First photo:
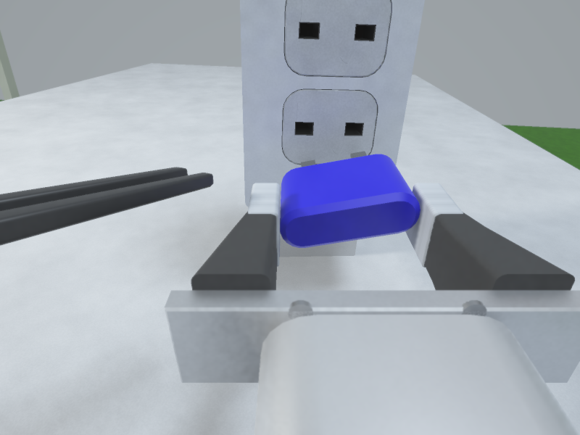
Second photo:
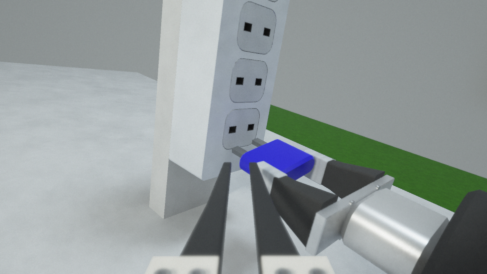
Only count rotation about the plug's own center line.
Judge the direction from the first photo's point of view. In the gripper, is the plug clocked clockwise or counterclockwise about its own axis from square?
counterclockwise

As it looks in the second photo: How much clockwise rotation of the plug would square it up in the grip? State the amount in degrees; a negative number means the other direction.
11

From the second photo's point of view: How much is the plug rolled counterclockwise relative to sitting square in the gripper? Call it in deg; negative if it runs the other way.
11

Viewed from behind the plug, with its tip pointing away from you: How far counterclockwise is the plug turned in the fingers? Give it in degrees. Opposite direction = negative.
11
